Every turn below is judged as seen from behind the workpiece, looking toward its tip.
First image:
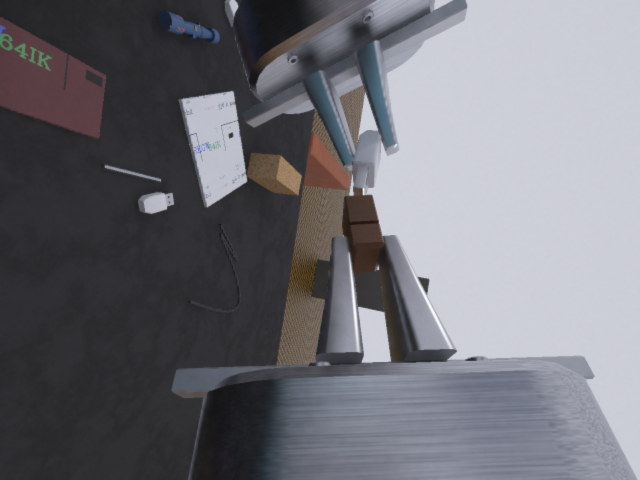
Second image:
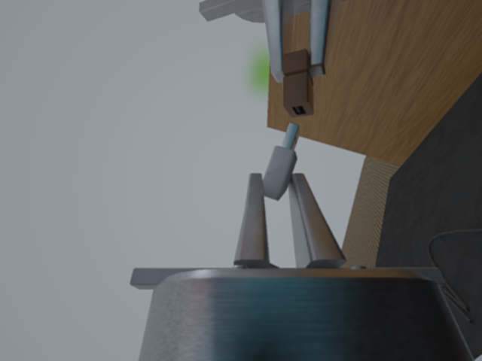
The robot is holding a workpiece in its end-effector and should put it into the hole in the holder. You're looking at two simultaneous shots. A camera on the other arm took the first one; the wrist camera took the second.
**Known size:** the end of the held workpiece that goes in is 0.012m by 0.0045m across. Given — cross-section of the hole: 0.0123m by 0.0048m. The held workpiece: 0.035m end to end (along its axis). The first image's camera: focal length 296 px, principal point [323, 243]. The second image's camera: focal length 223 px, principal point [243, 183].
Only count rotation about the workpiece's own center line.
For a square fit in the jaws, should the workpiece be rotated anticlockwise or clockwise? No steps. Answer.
clockwise
